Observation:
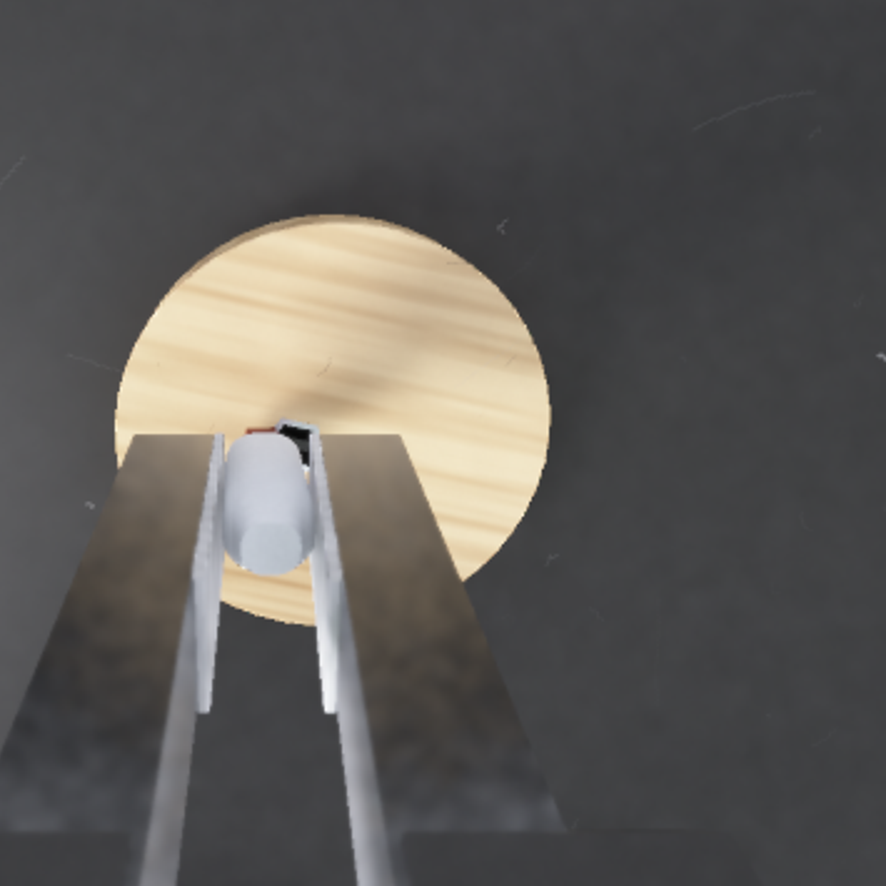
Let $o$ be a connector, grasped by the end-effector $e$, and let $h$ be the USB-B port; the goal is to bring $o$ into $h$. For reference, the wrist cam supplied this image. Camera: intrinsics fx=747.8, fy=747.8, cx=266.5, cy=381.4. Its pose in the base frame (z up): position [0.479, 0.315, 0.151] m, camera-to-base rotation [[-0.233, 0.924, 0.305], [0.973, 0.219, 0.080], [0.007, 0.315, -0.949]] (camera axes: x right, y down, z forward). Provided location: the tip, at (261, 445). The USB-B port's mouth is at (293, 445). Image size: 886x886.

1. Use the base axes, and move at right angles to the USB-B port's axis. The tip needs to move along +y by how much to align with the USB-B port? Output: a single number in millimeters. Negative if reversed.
7
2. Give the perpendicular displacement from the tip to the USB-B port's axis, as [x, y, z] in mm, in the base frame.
[-0.2, 6.6, 0.0]
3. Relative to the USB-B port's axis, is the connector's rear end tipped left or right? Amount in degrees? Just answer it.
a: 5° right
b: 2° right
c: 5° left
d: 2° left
b
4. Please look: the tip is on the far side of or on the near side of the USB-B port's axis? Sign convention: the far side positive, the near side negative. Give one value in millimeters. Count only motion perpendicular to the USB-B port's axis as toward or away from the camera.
-2
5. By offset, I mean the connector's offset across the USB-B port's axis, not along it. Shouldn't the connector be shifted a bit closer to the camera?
No
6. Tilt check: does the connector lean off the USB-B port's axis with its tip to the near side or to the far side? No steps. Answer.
far side
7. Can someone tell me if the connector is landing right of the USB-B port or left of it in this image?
It's landing left of it.
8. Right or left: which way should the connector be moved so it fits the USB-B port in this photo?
right
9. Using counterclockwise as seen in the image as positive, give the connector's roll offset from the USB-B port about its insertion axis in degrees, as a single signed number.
13
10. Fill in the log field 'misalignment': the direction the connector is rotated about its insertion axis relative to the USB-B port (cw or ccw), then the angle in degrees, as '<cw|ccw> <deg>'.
ccw 13
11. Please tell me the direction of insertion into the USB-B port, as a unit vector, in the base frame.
[0.00, 0.00, -1.00]
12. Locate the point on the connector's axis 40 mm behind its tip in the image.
(269, 532)
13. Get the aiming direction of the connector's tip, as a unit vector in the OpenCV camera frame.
[-0.04, -0.23, 0.97]
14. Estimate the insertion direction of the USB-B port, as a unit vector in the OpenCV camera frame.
[-0.01, -0.32, 0.95]
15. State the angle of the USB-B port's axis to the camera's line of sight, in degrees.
23°
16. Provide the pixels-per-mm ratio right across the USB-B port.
5.0
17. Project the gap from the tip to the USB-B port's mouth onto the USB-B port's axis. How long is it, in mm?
3 mm
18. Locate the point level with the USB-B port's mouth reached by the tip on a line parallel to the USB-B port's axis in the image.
(261, 438)
